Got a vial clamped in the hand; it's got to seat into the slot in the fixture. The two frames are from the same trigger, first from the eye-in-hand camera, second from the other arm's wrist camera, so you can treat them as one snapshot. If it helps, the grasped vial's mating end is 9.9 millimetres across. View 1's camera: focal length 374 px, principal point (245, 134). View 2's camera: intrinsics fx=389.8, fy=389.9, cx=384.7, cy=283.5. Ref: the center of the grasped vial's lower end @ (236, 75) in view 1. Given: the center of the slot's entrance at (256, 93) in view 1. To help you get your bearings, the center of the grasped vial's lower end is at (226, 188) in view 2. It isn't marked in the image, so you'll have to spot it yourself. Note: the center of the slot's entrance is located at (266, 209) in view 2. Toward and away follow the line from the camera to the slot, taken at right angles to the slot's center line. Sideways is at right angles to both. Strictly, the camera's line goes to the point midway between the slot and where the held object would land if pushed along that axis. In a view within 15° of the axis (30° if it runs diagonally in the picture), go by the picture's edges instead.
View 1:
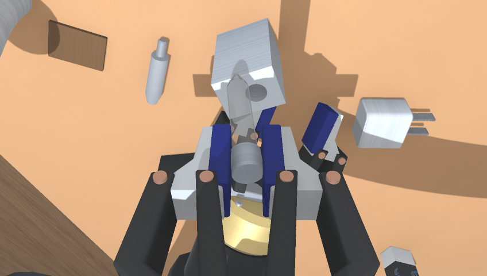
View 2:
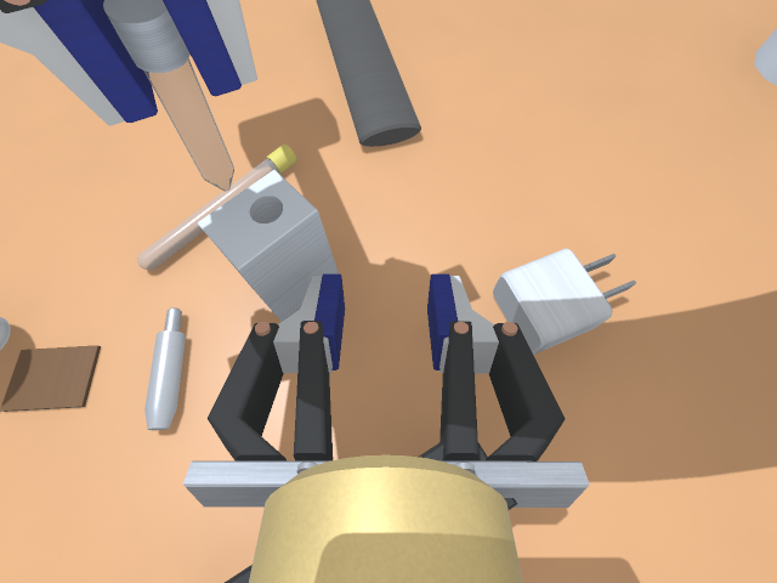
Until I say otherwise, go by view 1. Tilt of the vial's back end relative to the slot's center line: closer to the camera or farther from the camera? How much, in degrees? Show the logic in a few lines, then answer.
If it were straight, the vial would be seen about 34° from end-on
It's seen about 38° from end-on
Its back end leans 38 - 34 = 4° farther from the camera, so its tip points closer to the camera
Answer: 4 deg farther
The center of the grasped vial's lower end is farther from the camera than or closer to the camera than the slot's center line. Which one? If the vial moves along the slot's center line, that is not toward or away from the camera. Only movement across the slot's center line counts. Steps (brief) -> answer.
View 1: tip at (236, 75), slot at (256, 93)
View 2: tip at (226, 188), slot at (266, 209)
Let g be the gap along the axis, d the offset away from view 1's camera, and s the offset to the right in view 1
s ≈ -9.6 mm
In view 1 it looks -8.5 mm out along the axis: 0.6 g + 0.8 d + 0.03 s = -8.5
In view 2 it looks 11.3 mm out along the axis: 0.64 g - 0.76 d - 0.09 s = 11.3
Solving: g = 2.2 mm, d = -11.9 mm
Answer: Closer
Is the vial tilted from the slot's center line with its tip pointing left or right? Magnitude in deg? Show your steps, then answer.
Tip at (236, 75)
50 mm back along its center line: (246, 157)
If it were straight, that would be at (233, 151)
The difference has a component of 12.5 px right
At about 2.67 px/mm, that's 12.5 / 2.67 = 4.7 mm
Its back end leans asin(4.7 / 50) = 5° that way, so its tip points left
Answer: 5 deg left
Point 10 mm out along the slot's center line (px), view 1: (256, 105)
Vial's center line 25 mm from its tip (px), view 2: (198, 131)
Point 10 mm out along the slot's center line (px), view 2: (255, 189)
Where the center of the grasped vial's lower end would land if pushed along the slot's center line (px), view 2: (228, 192)
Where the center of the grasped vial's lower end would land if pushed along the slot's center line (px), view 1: (236, 72)
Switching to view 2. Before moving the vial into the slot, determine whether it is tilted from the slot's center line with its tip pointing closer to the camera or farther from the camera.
Farther
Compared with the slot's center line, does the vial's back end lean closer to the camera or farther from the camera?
Closer
